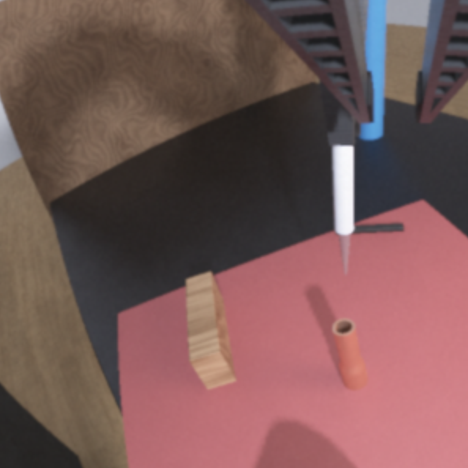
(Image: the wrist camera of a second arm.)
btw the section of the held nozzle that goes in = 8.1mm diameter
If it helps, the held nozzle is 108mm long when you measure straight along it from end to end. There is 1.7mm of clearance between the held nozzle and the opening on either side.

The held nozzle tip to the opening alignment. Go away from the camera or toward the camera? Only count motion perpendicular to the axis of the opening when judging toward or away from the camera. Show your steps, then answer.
Tip at (345, 274), opening at (343, 327)
Gap along the axis ≈ 28.8 mm
Pushed straight in, it lands at (351, 305)
Its miss has a component of 20.3 px away from the camera
Scale that way ≈ 1.07 px/mm
Offset = 20.3 / 1.07 = 19.0 mm
Final answer: toward

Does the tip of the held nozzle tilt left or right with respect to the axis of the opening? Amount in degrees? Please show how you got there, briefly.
Tip at (345, 274)
50 mm back along its center line: (343, 205)
If it were straight, that would be at (334, 209)
The difference has a component of 9.5 px right
At about 1.71 px/mm, that's 9.5 / 1.71 = 5.6 mm
Its upper end leans asin(5.6 / 50) = 6° that way, so its tip points left
Final answer: left, 6°

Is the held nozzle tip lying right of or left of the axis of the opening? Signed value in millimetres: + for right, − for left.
7.8
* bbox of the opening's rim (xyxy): [335, 320, 352, 333]
